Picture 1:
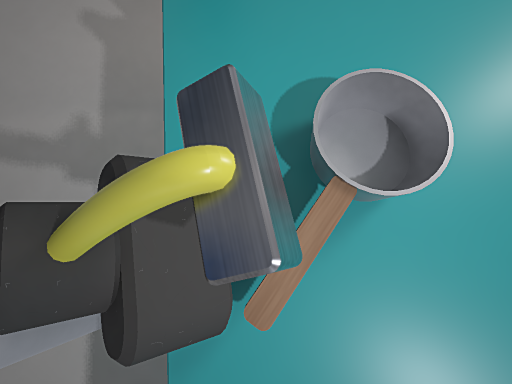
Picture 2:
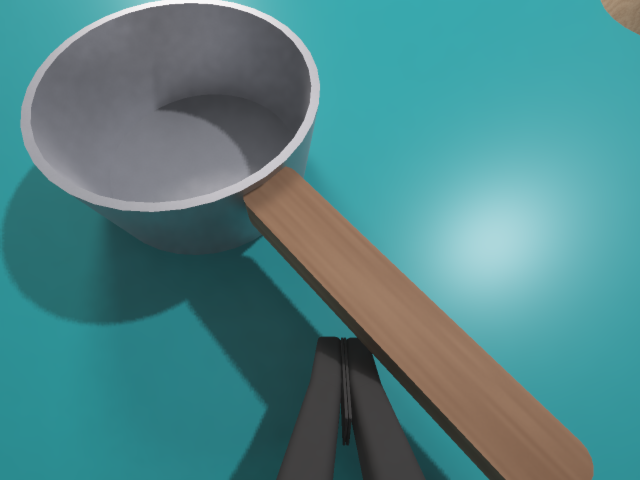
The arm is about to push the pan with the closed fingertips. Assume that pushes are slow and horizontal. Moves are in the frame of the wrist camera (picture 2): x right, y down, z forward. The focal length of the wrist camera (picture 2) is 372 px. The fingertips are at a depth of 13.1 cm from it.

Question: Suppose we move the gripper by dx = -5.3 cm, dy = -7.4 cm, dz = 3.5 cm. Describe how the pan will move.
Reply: It slides along with almost no turn.

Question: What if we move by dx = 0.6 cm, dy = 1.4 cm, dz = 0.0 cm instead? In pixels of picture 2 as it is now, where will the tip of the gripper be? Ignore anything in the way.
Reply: (359, 389)

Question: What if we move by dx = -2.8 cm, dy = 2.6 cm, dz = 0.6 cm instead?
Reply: (266, 416)

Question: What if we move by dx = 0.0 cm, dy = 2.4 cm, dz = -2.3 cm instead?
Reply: (347, 454)

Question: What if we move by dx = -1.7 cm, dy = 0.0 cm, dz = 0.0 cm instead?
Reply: (295, 349)

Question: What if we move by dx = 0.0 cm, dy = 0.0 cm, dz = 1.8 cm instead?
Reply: (339, 335)

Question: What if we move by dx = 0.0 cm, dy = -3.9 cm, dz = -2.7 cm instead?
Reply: (348, 237)
